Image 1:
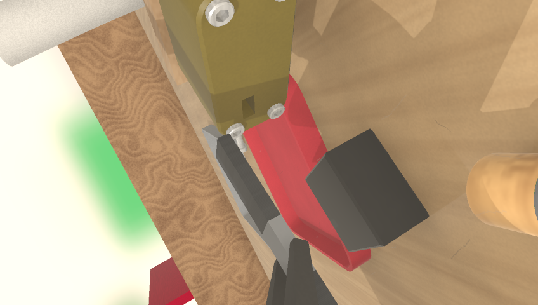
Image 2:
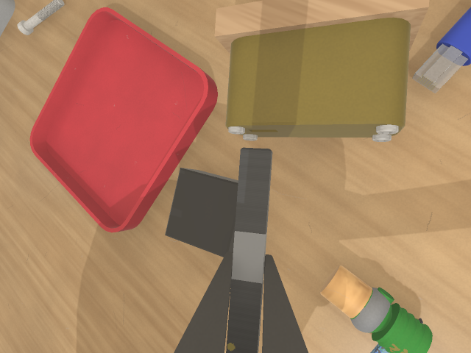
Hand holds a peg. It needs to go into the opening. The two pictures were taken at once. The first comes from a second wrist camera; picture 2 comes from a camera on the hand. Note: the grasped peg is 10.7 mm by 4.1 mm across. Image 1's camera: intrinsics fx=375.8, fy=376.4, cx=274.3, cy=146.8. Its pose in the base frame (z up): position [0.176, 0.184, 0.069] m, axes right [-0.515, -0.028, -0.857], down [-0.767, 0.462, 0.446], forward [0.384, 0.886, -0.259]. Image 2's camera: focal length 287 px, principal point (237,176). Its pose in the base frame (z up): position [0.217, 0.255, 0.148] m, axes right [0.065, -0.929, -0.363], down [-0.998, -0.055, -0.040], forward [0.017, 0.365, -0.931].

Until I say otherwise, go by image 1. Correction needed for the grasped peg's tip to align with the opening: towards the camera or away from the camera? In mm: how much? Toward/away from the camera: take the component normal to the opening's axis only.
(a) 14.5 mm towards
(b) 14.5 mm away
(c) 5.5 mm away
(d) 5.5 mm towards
c

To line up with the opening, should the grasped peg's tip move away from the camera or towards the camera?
away

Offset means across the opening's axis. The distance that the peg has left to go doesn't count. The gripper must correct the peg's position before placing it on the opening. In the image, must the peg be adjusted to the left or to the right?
To the right

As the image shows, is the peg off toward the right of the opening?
No

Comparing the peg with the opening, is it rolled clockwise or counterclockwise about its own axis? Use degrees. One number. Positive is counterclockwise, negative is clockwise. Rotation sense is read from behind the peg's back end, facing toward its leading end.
-9

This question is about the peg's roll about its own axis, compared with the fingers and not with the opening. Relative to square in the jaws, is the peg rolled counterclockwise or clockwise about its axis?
counterclockwise

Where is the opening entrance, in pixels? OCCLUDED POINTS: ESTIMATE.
(248,107)

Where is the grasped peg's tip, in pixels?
(221,144)

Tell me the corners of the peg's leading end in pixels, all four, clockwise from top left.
(218,137), (226,134), (224,150), (216,153)

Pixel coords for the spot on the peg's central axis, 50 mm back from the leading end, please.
(314,294)

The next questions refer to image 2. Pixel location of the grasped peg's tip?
(256,148)

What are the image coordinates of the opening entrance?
(263,130)

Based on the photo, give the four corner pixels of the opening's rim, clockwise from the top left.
(248,129), (275,129), (278,131), (251,131)

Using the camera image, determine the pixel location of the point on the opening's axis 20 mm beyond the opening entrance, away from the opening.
(260,181)

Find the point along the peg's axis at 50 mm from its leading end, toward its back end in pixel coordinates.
(246,292)

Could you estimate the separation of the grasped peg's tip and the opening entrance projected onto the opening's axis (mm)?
8.9 mm

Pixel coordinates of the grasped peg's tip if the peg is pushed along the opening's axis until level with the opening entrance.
(258,123)

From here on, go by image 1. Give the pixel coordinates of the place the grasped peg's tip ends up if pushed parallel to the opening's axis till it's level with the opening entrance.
(208,122)

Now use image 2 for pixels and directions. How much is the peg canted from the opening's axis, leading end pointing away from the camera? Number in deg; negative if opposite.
-1
